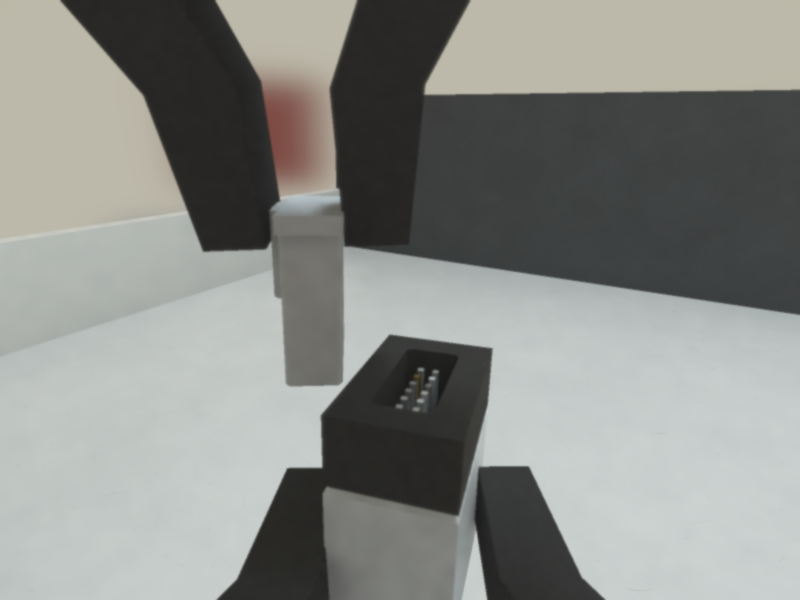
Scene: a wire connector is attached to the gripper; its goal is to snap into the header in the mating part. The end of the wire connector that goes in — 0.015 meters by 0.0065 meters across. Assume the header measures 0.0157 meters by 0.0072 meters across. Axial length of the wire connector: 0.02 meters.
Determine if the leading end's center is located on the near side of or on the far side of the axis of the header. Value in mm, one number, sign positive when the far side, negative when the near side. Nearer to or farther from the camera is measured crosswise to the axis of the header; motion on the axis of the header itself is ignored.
4
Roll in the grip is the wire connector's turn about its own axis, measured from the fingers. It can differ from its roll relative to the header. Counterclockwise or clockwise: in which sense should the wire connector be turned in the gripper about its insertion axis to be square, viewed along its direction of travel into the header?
Clockwise
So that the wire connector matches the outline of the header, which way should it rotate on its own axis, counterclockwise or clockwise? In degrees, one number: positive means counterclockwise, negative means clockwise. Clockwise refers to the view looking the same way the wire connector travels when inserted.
-22
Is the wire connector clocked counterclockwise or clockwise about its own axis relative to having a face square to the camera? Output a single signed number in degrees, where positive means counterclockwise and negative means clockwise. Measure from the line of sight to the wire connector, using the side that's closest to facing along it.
-4
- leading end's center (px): (318, 359)
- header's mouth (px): (419, 376)
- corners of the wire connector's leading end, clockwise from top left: (298, 336), (344, 336), (342, 386), (285, 387)
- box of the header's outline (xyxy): [369, 348, 459, 414]
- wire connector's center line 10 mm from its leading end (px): (316, 284)
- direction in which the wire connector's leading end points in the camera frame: [-0.03, 0.95, 0.31]
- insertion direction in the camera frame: [-0.02, 0.95, 0.31]
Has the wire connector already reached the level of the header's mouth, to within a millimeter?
yes
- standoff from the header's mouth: 0 mm
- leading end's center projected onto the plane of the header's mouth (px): (318, 362)
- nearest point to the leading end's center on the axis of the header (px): (419, 373)
